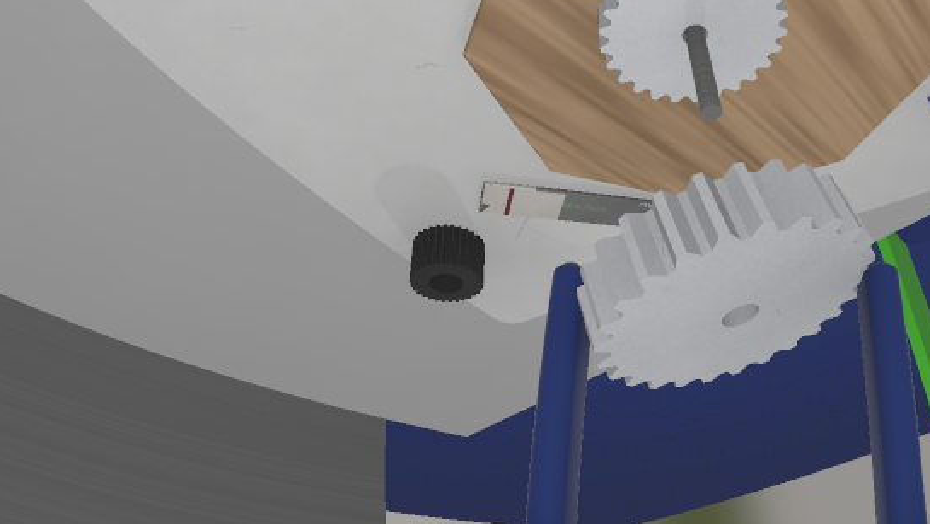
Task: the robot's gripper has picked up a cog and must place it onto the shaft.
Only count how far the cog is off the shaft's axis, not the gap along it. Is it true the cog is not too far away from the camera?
Yes

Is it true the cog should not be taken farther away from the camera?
No
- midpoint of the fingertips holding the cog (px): [725, 275]
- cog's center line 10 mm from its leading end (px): [738, 310]
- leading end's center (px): [717, 262]
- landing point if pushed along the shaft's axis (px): [683, 82]

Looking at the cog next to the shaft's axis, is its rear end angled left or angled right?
right
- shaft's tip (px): [711, 112]
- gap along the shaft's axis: 45.7 mm
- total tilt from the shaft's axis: 11°
